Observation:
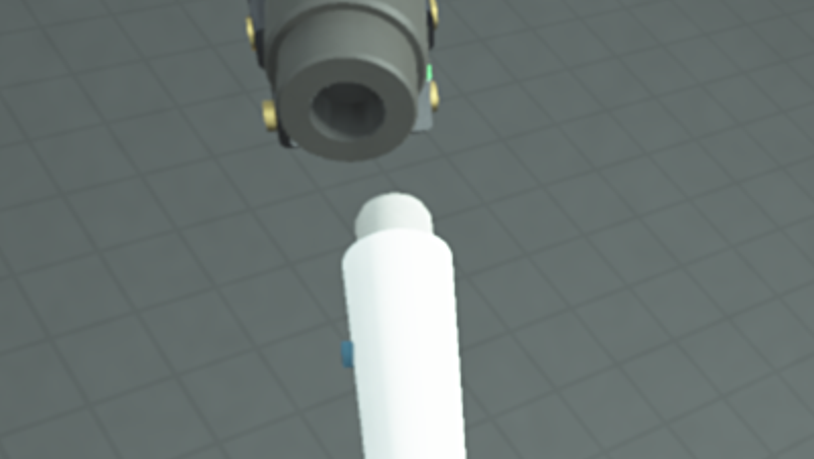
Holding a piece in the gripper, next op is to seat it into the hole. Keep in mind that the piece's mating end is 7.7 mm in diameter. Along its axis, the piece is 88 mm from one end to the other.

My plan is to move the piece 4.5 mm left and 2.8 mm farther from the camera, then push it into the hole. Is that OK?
No. Tilt the piece's rear end 2.6° left and 4.7° closer to the camera, pivoting on its tip. Then make that move, and slide it straight in.
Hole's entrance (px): (347, 112)
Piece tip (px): (392, 214)
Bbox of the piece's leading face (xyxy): [360, 194, 424, 234]
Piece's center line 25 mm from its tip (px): (412, 432)
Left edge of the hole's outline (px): (310, 112)
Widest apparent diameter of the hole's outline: 74 px
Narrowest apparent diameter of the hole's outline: 56 px
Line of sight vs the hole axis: 43.2°
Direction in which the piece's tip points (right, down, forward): [-0.10, -0.92, 0.38]
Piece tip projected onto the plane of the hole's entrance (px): (387, 93)
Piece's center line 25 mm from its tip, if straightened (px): (400, 422)
